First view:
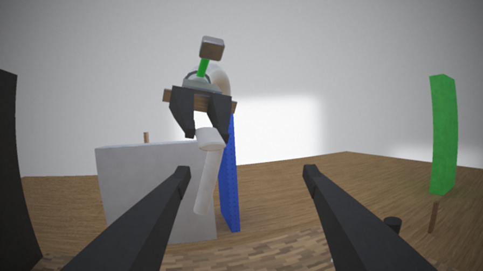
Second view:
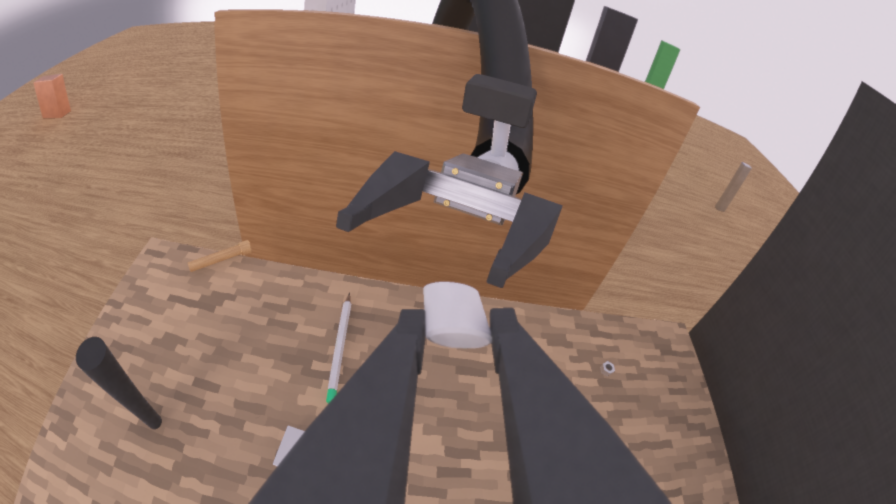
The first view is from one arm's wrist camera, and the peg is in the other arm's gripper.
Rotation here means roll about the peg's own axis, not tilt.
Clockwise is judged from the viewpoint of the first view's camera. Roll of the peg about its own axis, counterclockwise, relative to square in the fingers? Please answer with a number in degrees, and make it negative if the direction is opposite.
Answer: 10

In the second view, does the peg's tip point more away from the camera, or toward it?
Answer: away

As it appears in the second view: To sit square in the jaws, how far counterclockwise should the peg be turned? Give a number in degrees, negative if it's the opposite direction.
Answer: 10

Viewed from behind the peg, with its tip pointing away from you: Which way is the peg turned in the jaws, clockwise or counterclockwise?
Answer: clockwise
